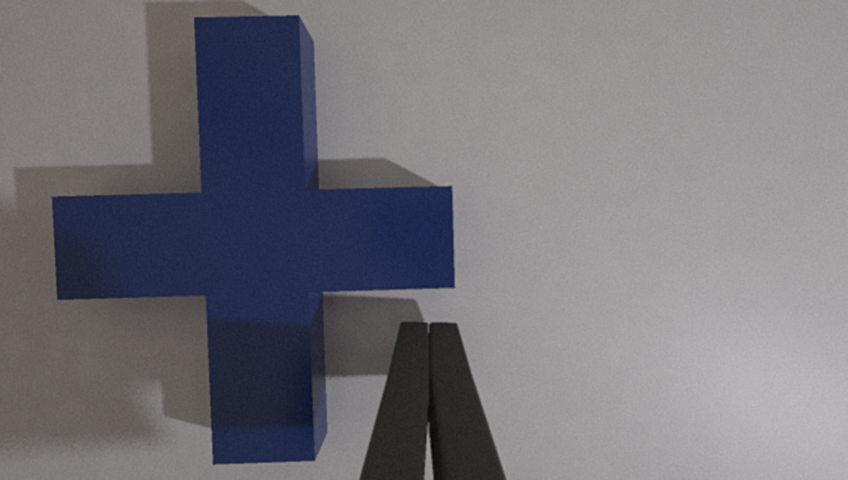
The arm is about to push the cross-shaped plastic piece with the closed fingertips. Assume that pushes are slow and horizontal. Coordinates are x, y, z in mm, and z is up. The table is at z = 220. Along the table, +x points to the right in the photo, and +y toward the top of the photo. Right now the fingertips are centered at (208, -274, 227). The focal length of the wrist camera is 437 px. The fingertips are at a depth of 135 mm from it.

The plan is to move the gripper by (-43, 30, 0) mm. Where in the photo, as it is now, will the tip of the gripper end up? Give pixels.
(286, 254)

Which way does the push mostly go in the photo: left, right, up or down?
left

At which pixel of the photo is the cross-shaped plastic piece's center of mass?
(266, 241)

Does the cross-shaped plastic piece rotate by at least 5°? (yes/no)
no
